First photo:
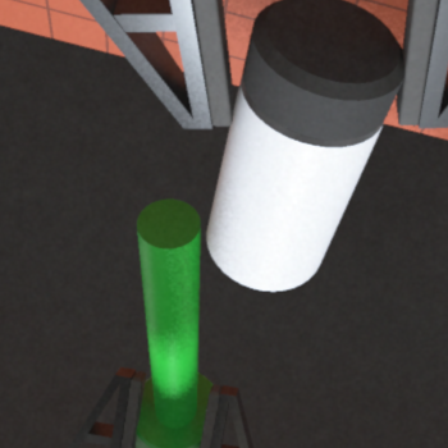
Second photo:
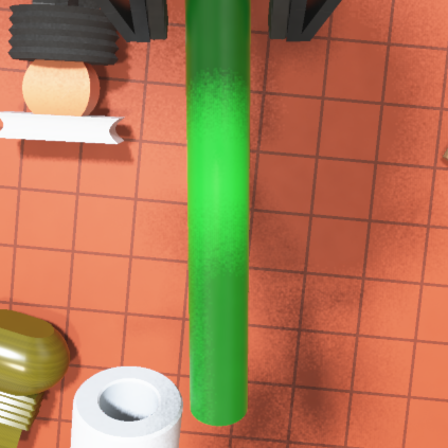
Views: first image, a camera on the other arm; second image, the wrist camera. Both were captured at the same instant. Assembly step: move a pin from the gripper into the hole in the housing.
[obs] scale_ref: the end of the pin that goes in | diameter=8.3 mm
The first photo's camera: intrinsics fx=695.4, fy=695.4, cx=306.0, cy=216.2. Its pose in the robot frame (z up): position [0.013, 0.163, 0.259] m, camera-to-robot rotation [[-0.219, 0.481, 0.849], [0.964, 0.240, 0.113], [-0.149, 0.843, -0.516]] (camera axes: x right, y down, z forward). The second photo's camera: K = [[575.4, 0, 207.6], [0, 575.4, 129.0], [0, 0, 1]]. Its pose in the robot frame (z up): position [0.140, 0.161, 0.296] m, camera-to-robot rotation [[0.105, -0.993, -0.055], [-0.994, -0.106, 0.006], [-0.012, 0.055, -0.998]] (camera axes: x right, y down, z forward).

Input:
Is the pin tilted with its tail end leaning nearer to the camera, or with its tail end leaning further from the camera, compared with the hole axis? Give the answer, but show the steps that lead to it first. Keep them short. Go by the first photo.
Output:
Tip at x=169, y=223
50 mm back along its center line: x=175, y=382
If it were straight, that would be at x=144, y=386
The difference has a component of 8.9 px further from the camera
At about 5.01 px/mm, that's 8.9 / 5.01 = 1.8 mm
Its tail end leans asin(1.8 / 50) = 2° that way, so its tip points nearer to the camera
Answer: Further

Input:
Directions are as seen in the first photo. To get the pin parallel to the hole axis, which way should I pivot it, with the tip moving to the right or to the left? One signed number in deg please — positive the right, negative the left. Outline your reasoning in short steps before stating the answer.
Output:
Tip at x=169, y=223
50 mm back along its center line: x=175, y=382
If it were straight, that would be at x=144, y=386
The difference has a component of 29.1 px to the right
At about 5.38 px/mm, that's 29.1 / 5.38 = 5.4 mm
Its tail end leans asin(5.4 / 50) = 6° that way, so its tip points to the left
Answer: 6

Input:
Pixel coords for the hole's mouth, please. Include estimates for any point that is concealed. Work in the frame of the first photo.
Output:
x=265, y=242

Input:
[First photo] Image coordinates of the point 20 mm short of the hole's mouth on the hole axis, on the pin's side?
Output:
x=240, y=317

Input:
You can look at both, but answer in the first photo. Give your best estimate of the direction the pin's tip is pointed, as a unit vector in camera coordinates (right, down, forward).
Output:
[0.13, -0.61, -0.78]

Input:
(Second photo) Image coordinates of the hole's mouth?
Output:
x=129, y=398

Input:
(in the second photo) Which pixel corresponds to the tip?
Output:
x=218, y=406

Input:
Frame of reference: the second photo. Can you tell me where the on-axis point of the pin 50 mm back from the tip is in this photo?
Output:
x=218, y=57

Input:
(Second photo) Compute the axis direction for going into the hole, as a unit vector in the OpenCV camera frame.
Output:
[-0.10, 0.97, 0.22]

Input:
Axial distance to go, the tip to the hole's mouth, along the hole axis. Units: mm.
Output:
0.6 mm

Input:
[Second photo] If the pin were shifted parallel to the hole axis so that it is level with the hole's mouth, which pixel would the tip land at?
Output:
x=218, y=409

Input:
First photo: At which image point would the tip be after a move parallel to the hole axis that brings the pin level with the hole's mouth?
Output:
x=169, y=220
